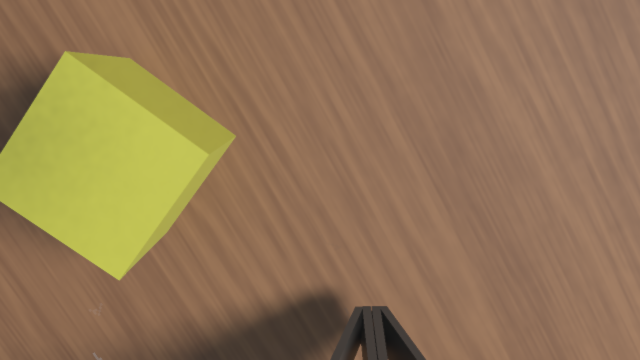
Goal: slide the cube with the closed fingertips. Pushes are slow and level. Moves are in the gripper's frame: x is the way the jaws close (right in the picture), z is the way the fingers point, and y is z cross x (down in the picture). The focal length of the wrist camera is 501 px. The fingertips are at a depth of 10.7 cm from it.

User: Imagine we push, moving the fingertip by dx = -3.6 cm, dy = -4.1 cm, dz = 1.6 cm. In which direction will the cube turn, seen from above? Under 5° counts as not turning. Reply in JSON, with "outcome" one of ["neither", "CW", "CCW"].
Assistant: {"outcome": "CCW"}

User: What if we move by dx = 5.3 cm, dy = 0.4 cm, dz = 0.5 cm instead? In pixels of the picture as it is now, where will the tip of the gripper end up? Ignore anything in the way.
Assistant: [602, 316]
